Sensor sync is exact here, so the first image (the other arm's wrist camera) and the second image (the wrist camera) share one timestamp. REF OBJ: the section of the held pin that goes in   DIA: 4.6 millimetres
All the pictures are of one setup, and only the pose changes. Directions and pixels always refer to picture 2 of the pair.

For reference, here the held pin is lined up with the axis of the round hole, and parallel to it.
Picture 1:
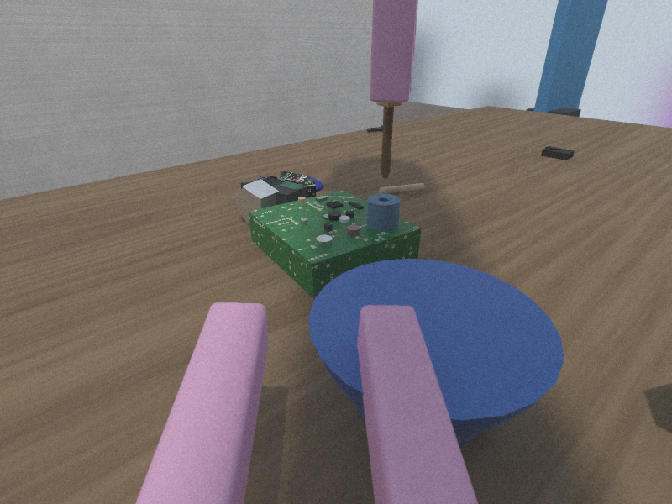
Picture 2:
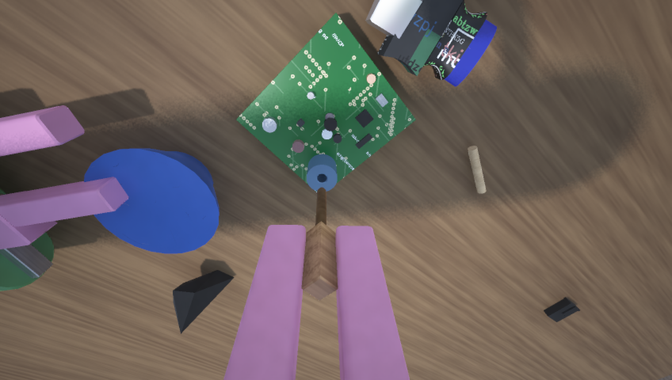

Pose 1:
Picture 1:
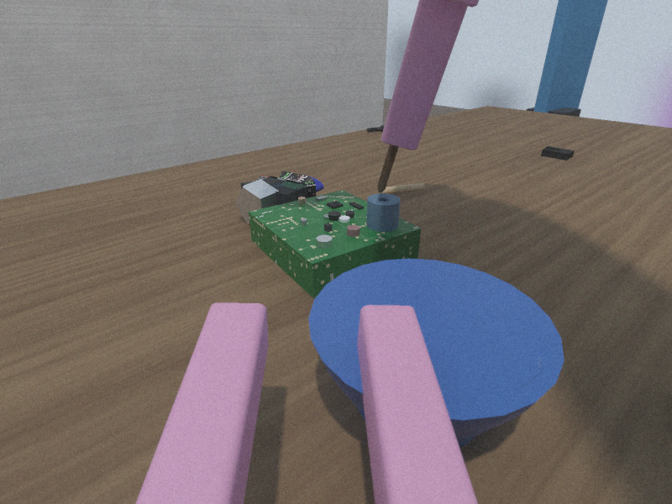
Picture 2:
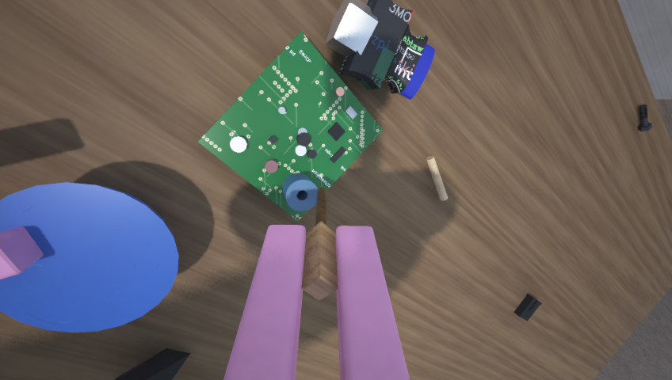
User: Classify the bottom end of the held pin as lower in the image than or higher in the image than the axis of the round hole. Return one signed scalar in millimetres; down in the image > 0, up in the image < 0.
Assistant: -3
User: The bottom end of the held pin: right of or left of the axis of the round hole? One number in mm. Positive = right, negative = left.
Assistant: 10
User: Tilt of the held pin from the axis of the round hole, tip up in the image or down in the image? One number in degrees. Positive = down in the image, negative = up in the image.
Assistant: -13

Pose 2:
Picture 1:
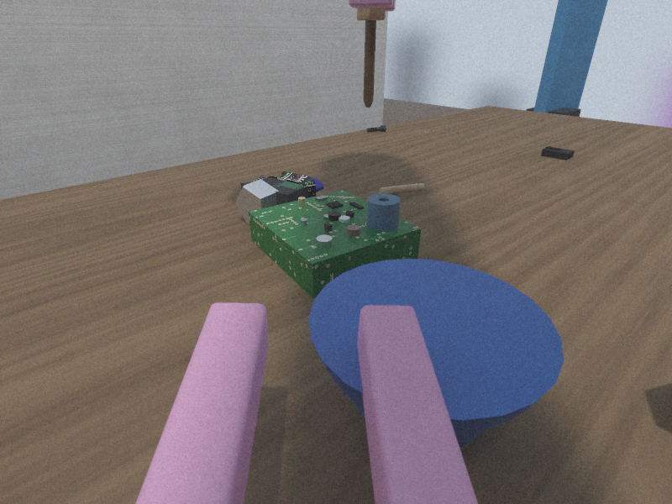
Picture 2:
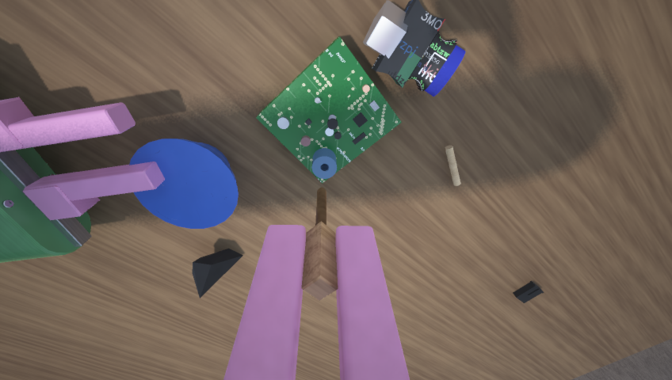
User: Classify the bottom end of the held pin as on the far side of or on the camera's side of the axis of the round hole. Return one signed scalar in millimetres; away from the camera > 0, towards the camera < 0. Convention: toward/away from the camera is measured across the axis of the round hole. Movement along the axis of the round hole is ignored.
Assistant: -9
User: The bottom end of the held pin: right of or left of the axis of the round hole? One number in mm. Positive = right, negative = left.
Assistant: -2
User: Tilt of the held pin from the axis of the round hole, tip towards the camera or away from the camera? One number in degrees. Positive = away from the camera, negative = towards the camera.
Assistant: 0

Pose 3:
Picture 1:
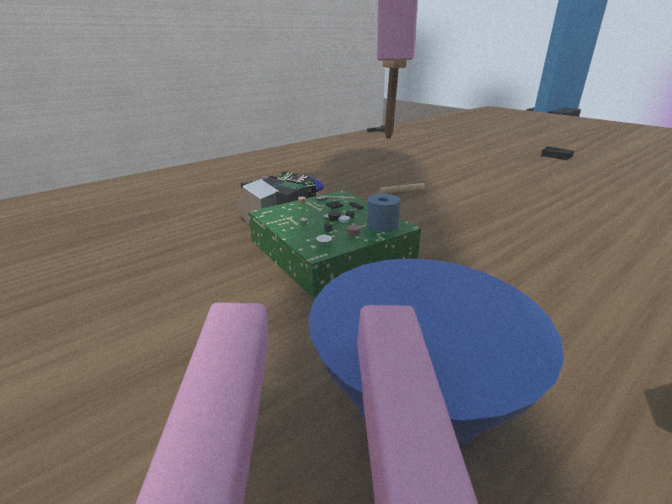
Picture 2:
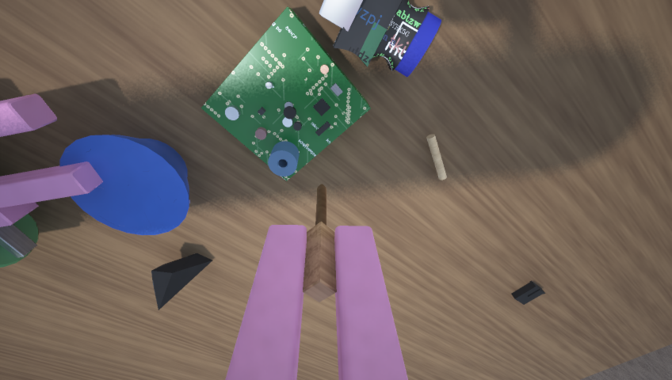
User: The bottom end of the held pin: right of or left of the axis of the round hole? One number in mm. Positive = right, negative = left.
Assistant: 23
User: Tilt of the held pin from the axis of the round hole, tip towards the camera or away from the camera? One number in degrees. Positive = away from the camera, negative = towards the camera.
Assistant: -1

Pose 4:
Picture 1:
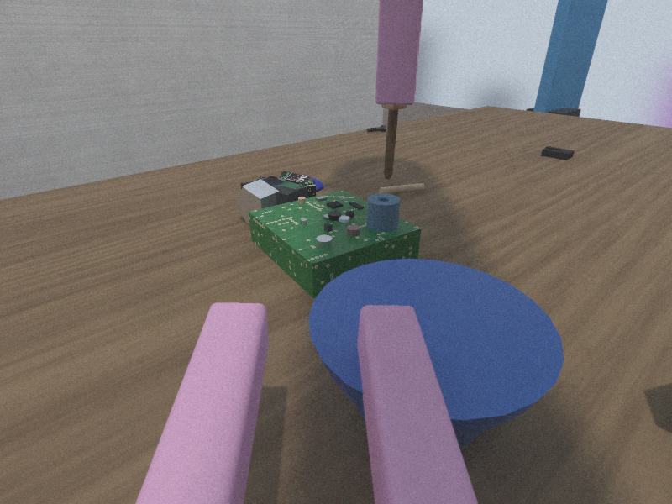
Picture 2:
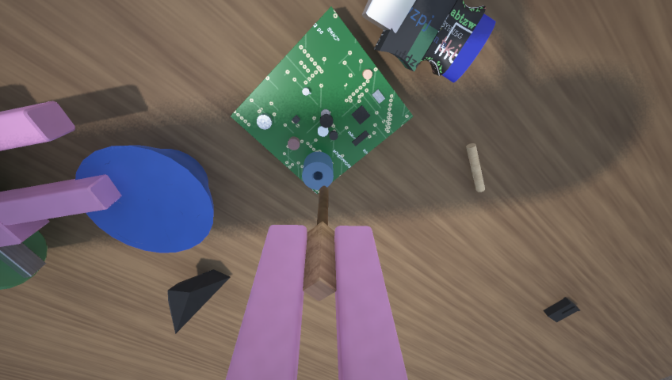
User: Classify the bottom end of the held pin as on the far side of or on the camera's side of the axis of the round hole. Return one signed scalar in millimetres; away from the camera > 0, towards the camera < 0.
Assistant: 1
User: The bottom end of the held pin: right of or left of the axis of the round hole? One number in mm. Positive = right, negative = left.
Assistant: 3
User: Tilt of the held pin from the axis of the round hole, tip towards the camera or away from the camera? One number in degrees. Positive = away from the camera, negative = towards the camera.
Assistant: -1

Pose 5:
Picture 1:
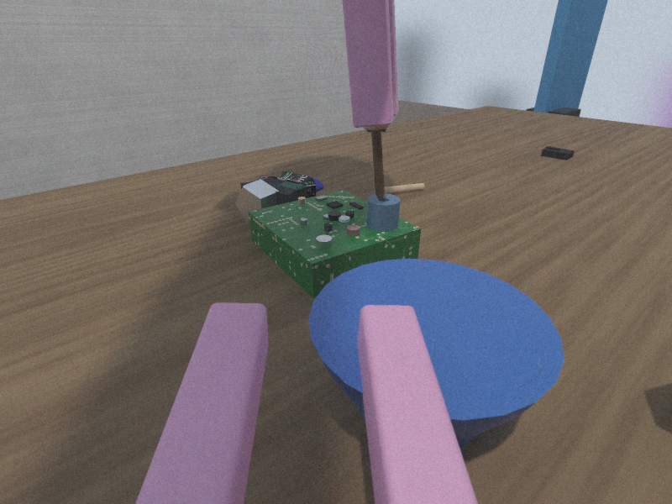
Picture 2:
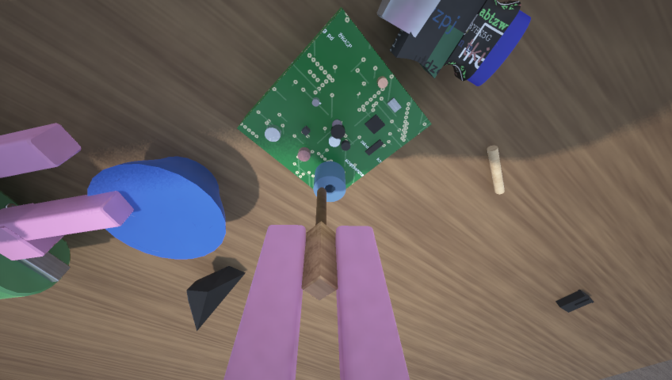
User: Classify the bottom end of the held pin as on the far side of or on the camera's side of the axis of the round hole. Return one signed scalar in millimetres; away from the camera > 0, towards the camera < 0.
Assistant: -1
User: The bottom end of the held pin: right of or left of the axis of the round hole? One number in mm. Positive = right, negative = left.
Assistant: -4
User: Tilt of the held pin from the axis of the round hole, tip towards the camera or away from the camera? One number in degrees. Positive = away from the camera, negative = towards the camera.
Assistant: 6
